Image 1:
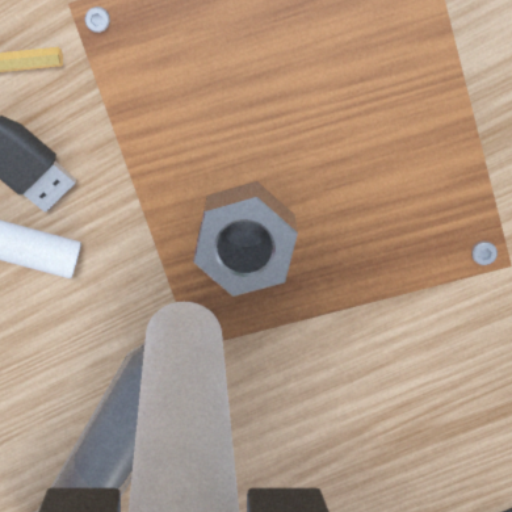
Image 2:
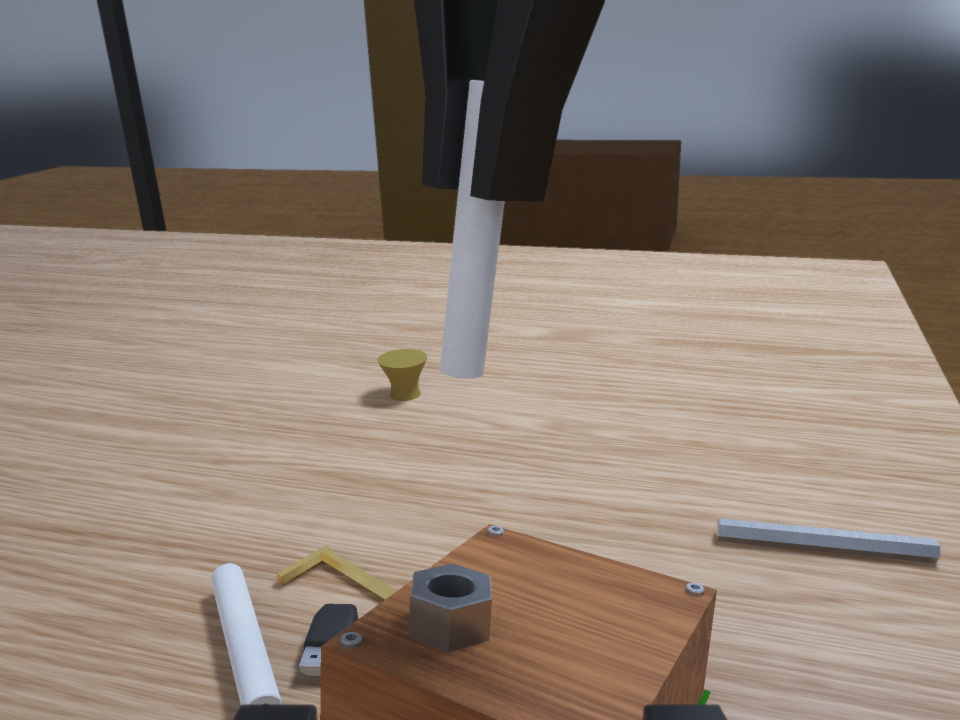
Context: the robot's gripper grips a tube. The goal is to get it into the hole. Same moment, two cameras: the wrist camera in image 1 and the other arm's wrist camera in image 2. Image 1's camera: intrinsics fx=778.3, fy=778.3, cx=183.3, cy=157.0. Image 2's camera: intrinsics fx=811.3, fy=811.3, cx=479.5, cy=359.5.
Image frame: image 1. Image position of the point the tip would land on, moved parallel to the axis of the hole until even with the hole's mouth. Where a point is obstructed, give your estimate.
[206, 216]
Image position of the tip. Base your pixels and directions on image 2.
[461, 371]
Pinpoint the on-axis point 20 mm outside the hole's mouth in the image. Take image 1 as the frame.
[243, 285]
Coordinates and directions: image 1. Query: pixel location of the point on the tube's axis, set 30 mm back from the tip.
[183, 459]
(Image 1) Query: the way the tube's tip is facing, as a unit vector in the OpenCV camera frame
[0.00, -0.26, 0.97]
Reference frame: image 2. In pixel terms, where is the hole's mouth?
[451, 584]
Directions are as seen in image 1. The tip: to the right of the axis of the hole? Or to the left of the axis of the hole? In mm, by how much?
Left, 9.3 mm
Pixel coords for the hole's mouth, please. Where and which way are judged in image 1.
[244, 248]
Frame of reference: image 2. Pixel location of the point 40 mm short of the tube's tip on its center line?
[478, 222]
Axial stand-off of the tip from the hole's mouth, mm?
56.6 mm
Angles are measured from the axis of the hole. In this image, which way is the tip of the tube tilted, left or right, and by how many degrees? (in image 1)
Left, 5 degrees
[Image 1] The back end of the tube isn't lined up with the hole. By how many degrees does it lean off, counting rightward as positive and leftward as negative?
+5°
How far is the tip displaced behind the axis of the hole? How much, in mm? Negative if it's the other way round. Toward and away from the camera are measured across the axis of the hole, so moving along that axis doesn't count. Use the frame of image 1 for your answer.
-6.6
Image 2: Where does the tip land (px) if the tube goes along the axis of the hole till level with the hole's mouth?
[451, 564]
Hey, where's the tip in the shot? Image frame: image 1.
[183, 336]
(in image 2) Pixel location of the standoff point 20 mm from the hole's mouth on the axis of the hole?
[455, 515]
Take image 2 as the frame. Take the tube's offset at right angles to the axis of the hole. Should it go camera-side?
Yes.
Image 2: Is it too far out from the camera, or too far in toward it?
Too far out from the camera, 11.5 mm.
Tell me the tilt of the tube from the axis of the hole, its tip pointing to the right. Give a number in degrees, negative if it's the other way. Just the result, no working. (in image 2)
-3
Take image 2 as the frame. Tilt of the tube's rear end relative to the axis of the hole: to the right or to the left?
Right
